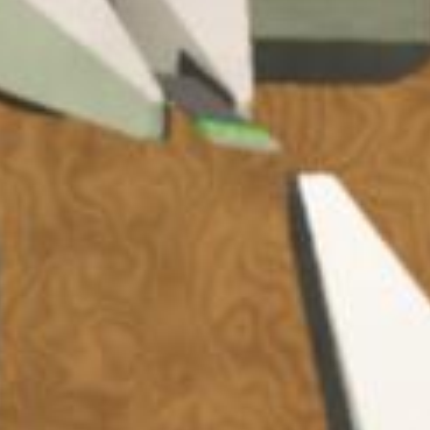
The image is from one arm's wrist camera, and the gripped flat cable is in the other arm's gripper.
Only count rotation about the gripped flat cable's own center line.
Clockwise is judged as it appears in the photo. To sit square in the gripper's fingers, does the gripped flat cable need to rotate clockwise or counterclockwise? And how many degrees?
8° counterclockwise
